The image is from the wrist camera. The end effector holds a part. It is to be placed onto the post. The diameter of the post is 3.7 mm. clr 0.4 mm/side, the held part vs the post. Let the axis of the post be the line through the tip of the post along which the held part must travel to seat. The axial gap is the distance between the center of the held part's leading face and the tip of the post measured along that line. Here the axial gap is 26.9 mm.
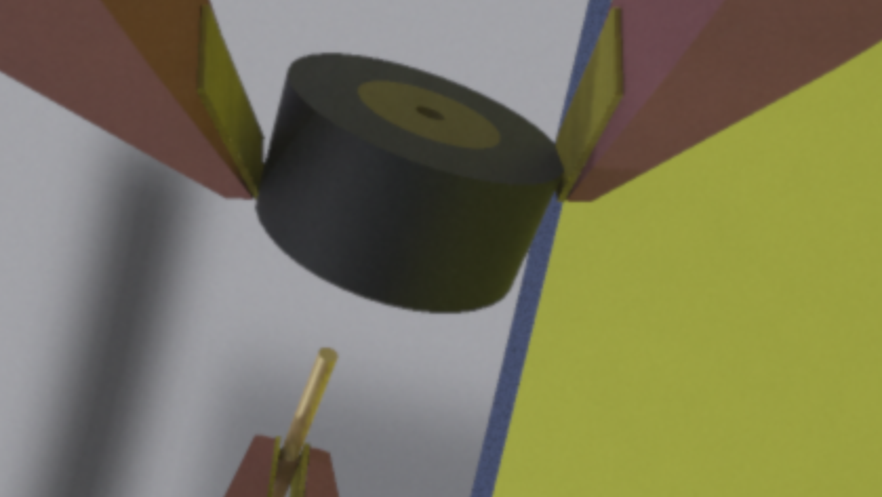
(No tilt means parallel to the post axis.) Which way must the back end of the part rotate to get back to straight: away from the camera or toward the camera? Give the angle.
Toward the camera, 7.2°
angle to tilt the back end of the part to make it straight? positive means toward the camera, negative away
+7.2°
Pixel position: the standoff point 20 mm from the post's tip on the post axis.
[361, 268]
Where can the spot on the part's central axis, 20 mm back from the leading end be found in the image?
[426, 123]
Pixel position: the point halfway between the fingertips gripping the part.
[409, 169]
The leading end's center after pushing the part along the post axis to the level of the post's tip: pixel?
[339, 357]
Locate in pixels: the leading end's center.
[386, 239]
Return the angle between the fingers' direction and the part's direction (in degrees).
50.7°
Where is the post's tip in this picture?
[328, 354]
